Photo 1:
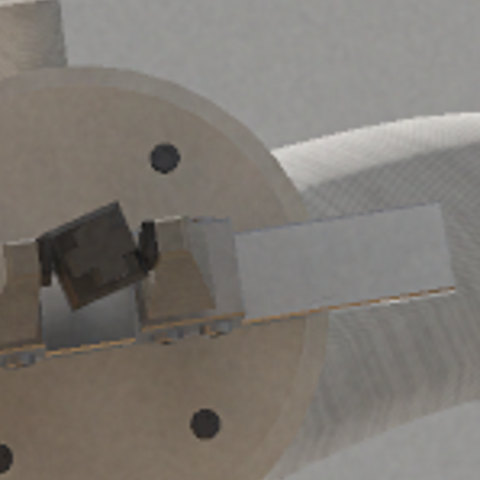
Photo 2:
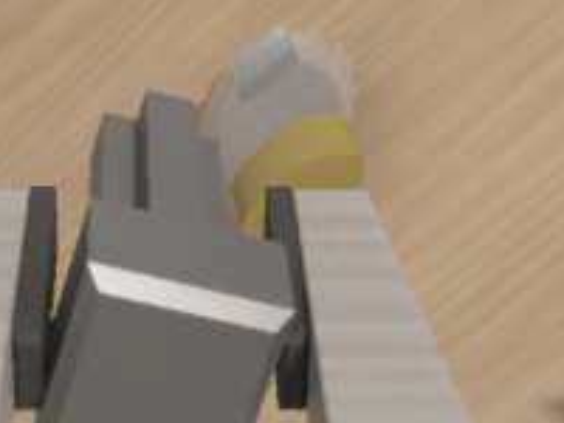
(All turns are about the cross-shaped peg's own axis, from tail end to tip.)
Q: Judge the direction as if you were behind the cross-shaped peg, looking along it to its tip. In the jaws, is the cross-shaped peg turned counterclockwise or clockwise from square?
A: Clockwise

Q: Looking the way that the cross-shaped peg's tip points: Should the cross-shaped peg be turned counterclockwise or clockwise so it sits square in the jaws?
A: Counterclockwise
